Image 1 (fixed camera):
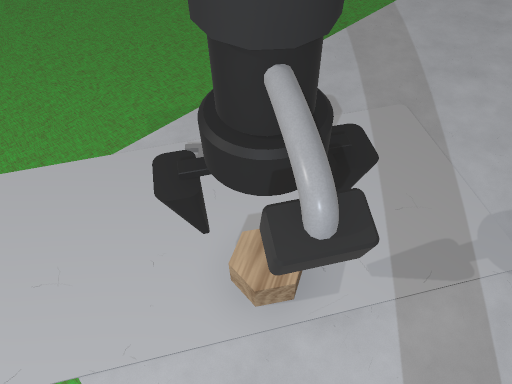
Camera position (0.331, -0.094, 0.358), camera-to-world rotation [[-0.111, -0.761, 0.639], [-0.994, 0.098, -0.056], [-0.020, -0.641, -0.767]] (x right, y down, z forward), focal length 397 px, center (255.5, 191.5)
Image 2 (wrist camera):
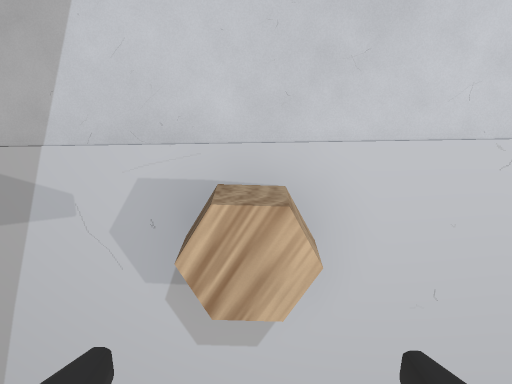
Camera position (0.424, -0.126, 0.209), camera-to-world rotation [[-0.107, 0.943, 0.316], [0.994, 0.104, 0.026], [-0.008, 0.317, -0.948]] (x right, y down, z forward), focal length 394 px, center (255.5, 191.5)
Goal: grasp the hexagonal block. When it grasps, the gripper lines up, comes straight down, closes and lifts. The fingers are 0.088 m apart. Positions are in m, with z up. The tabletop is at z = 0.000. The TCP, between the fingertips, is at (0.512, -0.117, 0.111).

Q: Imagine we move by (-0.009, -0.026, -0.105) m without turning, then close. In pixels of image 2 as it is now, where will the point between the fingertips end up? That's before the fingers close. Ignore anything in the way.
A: (213, 206)

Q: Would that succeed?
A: No.
